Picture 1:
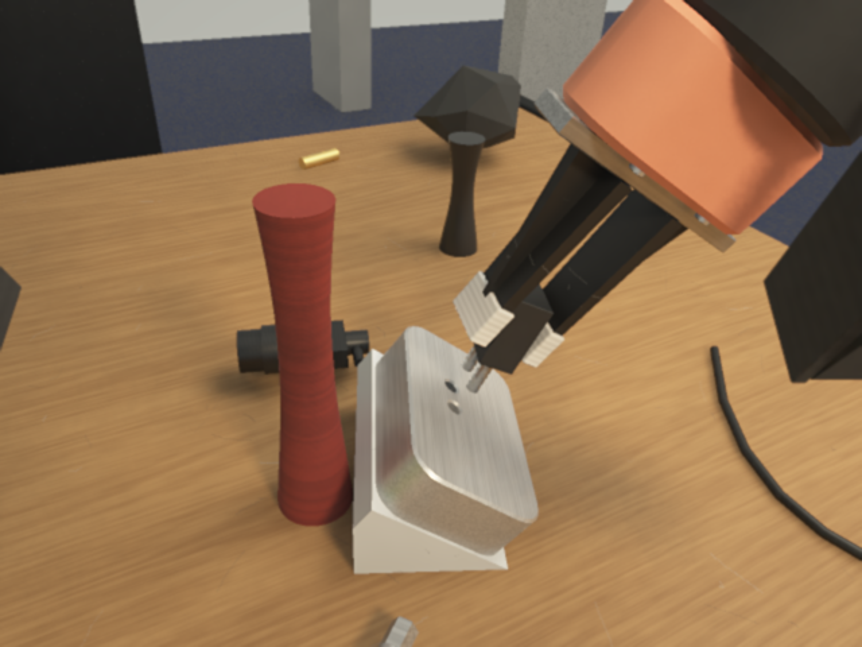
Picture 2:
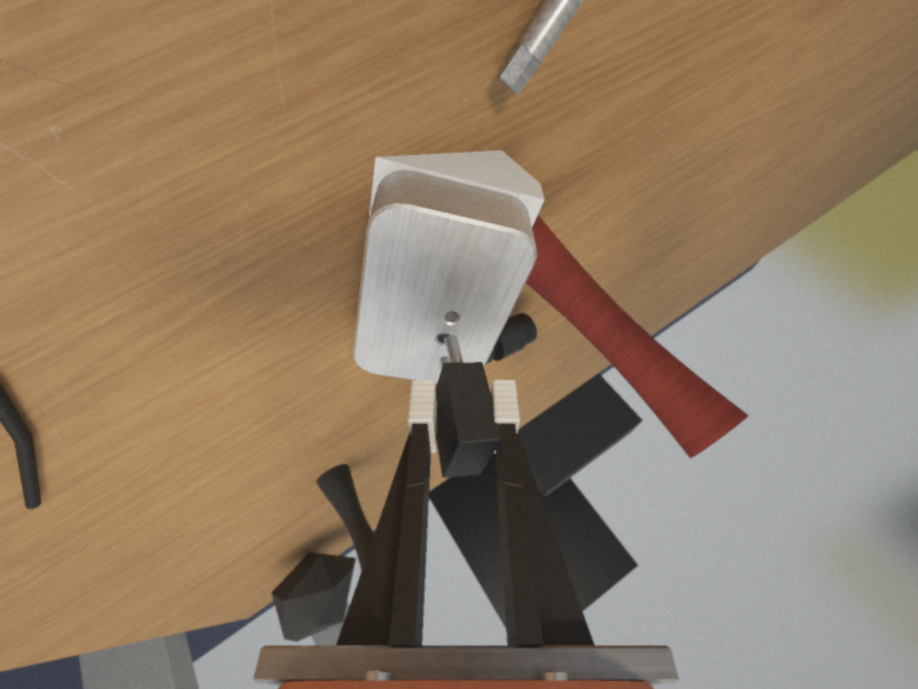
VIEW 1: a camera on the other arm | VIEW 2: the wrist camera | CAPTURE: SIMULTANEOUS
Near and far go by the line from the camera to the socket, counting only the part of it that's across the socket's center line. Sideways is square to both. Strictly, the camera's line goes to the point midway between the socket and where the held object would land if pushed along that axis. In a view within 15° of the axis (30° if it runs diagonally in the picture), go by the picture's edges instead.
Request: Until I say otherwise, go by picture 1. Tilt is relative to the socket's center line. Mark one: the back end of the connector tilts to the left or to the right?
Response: left

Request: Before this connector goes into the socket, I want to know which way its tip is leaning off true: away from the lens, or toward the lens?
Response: Away from the lens

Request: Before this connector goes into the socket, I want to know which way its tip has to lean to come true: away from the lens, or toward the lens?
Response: Toward the lens

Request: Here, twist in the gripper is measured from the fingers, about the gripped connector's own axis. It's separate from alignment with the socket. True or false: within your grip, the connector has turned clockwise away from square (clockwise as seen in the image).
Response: True

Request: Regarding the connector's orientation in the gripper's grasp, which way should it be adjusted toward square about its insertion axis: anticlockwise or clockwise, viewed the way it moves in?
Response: Anticlockwise

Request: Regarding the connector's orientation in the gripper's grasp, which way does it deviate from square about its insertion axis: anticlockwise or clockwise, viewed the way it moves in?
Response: Clockwise
